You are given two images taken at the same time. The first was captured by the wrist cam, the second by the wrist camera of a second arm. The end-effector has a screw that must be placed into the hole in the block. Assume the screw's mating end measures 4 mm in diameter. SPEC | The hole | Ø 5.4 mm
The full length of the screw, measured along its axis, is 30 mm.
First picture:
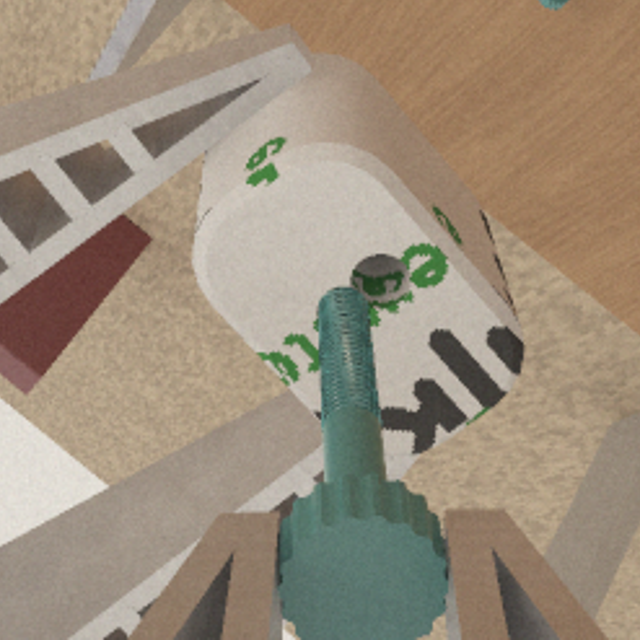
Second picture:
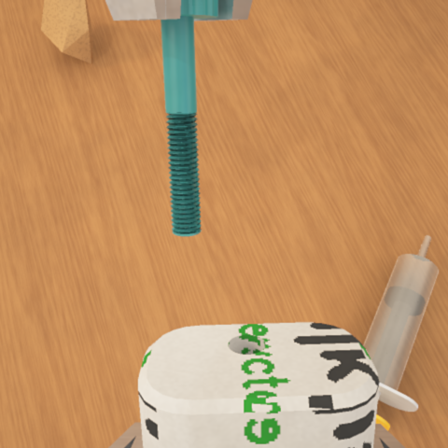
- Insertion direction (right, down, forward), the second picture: [0.00, 0.95, 0.32]
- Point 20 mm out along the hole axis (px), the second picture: (246, 210)
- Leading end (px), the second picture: (186, 232)
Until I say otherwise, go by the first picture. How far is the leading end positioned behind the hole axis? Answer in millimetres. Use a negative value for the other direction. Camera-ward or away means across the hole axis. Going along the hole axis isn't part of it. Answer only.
-7
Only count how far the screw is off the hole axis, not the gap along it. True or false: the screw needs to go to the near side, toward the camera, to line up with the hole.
False
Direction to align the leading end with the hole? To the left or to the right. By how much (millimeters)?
3 mm right
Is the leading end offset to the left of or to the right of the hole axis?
Left
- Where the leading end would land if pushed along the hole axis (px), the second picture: (191, 341)
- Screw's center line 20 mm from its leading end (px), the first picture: (355, 472)
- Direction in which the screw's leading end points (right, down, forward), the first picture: [-0.02, -0.29, 0.96]
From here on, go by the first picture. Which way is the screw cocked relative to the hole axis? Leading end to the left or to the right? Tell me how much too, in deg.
0.4° right
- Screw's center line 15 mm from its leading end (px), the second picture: (181, 118)
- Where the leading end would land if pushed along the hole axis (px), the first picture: (334, 210)
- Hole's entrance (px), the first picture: (380, 281)
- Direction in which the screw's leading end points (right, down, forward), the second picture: [0.00, 0.94, 0.33]
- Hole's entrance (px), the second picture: (246, 344)
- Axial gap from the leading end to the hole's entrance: 17 mm
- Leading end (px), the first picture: (342, 308)
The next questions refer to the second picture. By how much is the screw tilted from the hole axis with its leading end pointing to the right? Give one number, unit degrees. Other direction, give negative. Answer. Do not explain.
0.0
